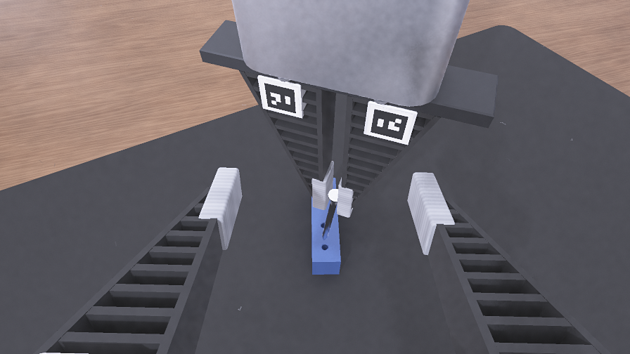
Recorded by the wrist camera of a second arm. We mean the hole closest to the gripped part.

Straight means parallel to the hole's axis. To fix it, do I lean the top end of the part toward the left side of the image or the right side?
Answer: Left side
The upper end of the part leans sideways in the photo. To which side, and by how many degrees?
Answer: Right, 6°
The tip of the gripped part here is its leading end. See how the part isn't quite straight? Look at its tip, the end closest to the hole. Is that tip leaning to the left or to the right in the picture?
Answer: Left
